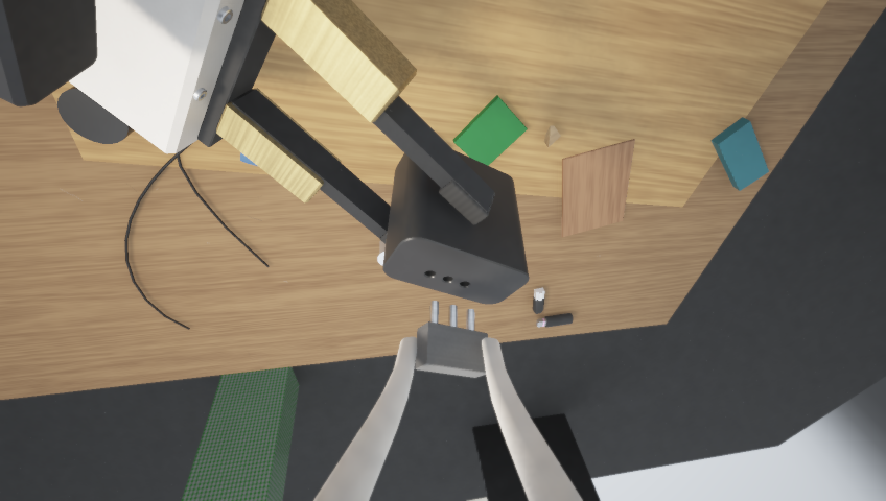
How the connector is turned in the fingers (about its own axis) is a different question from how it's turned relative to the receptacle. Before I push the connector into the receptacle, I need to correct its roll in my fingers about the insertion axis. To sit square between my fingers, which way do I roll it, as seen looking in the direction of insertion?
Counterclockwise
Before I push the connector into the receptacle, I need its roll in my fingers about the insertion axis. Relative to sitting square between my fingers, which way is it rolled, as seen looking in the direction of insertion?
Clockwise
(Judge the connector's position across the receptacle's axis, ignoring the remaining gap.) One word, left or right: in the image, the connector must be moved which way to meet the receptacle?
left
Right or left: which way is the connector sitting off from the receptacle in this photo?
right
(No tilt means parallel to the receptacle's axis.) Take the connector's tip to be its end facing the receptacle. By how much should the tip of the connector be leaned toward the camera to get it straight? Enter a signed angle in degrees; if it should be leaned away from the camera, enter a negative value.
-6°
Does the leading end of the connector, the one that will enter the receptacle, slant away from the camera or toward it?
toward
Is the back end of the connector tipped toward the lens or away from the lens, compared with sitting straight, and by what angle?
Away from the lens, 6°
